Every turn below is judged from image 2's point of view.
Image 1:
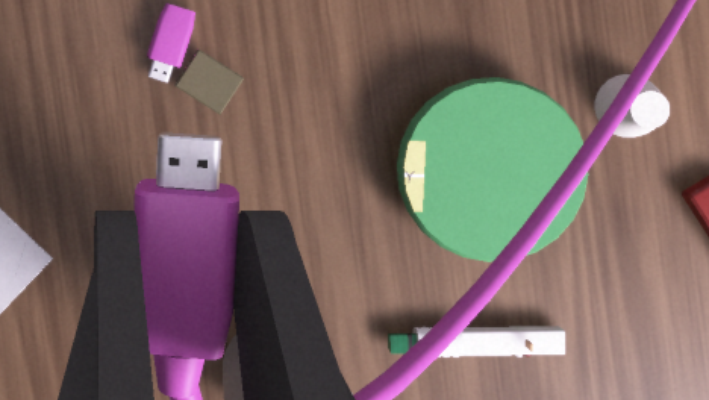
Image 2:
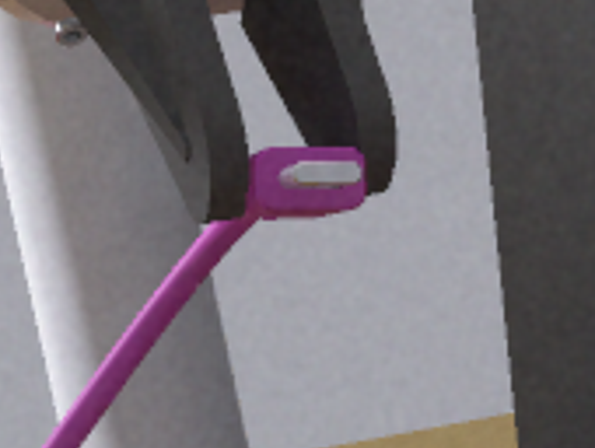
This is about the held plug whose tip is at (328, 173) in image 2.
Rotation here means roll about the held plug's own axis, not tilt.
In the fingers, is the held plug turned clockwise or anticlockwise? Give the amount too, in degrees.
clockwise, 9°
